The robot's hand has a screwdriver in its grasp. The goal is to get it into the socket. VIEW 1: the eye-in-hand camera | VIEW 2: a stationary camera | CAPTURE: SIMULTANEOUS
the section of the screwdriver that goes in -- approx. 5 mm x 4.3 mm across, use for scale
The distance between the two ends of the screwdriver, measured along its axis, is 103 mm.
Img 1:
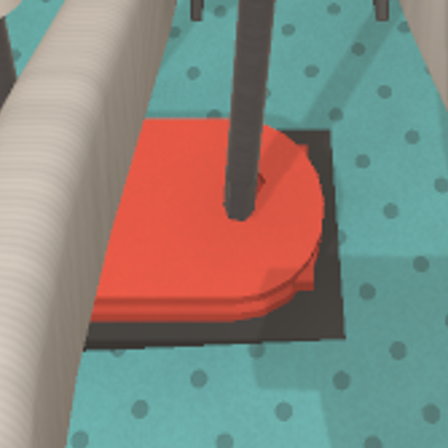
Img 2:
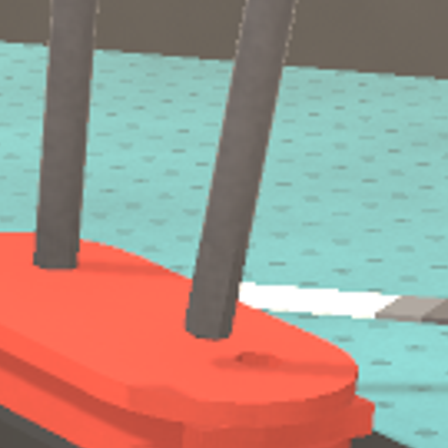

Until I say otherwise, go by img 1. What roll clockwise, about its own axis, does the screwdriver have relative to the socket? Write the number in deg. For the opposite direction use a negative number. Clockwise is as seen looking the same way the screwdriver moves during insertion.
11

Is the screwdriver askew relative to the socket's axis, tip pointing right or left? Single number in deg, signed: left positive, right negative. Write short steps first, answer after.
Tip at (238, 208)
30 mm back along its center line: (248, 92)
If it were straight, that would be at (240, 110)
The difference has a component of 7.6 px right
At about 7.07 px/mm, that's 7.6 / 7.07 = 1.1 mm
Its rear end leans asin(1.1 / 30) = 2° that way, so its tip points left
Answer: 2

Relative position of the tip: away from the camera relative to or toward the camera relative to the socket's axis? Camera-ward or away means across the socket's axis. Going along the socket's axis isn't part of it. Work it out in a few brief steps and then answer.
Img 1: tip at (238, 208), socket at (248, 181)
Img 2: tip at (206, 334), socket at (259, 359)
Let g be the gap along the axis, d the offset away from img 1's camera, and s the offset to the right in img 1
s ≈ -1.4 mm
In img 1 it looks -4.1 mm out along the axis: 0.45 g + 0.9 d + 0.01 s = -4.1
In img 2 it looks 2.0 mm out along the axis: 0.95 g + 0.18 d - 0.24 s = 2.0
Solving: g = 2.9 mm, d = -6.0 mm
Answer: toward

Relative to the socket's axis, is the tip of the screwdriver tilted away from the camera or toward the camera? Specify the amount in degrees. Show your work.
If it were straight, the screwdriver would be seen about 25° from end-on
It's seen about 31° from end-on
Its rear end leans 31 - 25 = 6° away from the camera, so its tip points toward the camera
Answer: toward, 6°
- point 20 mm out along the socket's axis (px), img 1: (250, 117)
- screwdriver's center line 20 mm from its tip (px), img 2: (243, 145)
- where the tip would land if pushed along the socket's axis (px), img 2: (204, 362)
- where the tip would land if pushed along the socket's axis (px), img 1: (238, 217)

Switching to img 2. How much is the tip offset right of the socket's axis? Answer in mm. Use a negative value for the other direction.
-5.7

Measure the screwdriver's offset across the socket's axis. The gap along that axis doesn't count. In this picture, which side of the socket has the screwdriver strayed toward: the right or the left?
It has strayed toward the left.

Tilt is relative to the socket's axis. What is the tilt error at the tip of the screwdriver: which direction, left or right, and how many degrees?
Left, 6°

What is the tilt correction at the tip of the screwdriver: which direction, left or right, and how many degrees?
Right, 6°
